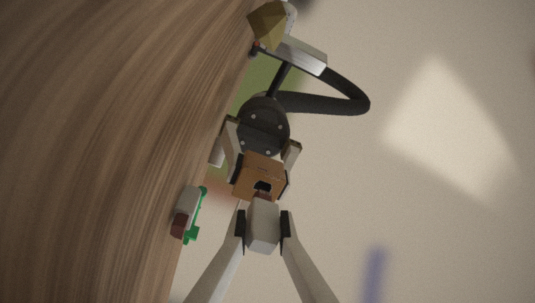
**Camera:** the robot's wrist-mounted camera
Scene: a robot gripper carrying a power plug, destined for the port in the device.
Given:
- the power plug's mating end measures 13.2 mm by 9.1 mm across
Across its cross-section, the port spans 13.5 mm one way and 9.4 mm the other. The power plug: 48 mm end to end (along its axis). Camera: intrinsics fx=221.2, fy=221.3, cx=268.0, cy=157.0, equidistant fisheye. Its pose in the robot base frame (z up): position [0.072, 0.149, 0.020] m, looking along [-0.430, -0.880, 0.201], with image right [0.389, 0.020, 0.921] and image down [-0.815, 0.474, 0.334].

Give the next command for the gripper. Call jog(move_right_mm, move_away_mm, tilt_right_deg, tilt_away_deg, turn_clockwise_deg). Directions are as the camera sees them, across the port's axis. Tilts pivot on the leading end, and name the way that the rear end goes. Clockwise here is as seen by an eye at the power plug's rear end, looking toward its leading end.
jog(0.0, 0.0, 0, 0, 0)
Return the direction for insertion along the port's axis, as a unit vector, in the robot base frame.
[0.00, -1.00, 0.01]
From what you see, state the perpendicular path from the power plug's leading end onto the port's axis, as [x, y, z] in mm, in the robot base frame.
[0.0, 0.0, 0.0]
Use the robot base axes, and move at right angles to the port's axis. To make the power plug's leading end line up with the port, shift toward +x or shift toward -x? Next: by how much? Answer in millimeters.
0.0 mm
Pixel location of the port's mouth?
(263, 186)
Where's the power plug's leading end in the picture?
(263, 195)
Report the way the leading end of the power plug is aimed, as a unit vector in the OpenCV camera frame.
[-0.01, -0.47, 0.88]
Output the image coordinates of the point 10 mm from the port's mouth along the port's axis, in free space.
(263, 194)
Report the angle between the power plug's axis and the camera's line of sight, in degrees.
38°
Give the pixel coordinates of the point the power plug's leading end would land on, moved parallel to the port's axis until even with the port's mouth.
(263, 186)
